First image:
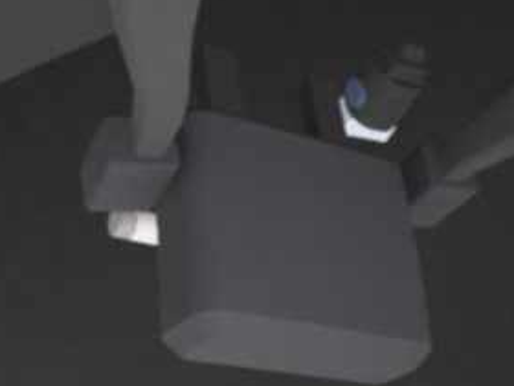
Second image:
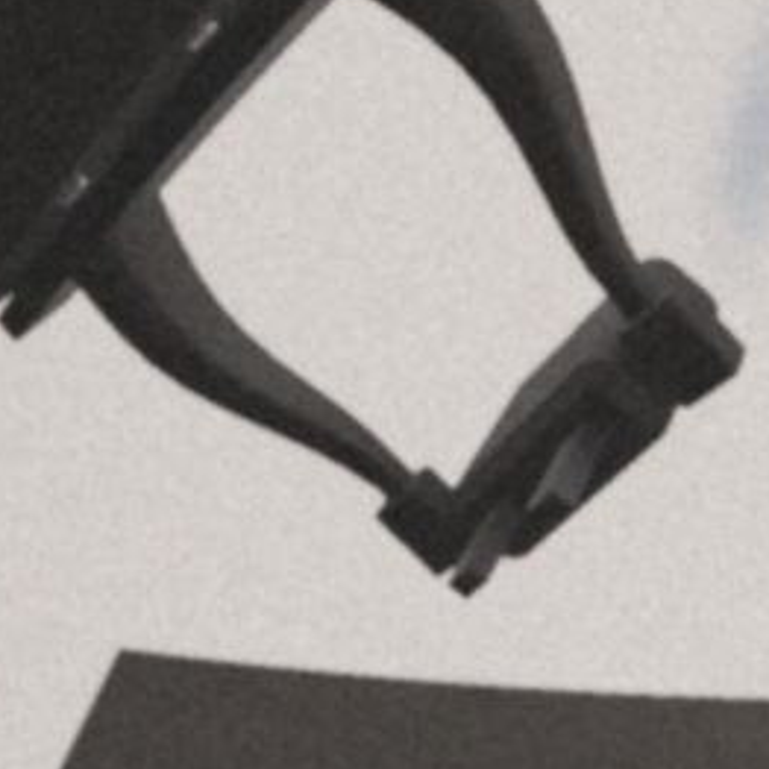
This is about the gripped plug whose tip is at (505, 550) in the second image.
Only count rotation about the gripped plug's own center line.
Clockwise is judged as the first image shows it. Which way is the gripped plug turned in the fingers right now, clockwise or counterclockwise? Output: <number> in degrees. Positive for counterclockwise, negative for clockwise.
-7.9
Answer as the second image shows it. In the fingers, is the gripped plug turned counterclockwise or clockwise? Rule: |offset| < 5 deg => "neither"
Counterclockwise
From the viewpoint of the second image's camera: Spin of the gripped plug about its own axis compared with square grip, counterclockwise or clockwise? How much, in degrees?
7.9 deg counterclockwise
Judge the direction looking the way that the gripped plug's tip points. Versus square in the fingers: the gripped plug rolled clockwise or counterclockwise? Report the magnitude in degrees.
7.9 deg clockwise
